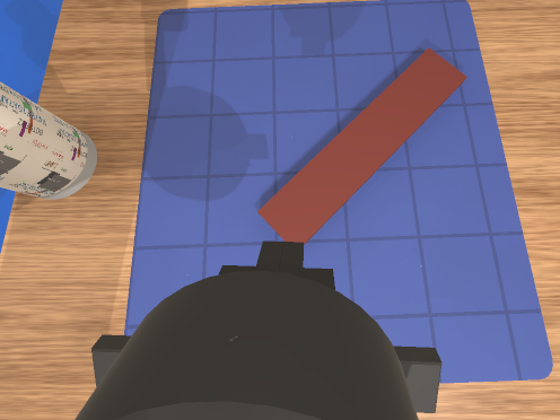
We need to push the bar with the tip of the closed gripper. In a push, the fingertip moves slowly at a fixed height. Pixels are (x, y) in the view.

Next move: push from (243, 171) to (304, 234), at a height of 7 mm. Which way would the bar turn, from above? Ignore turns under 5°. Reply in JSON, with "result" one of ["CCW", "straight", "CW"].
{"result": "CCW"}
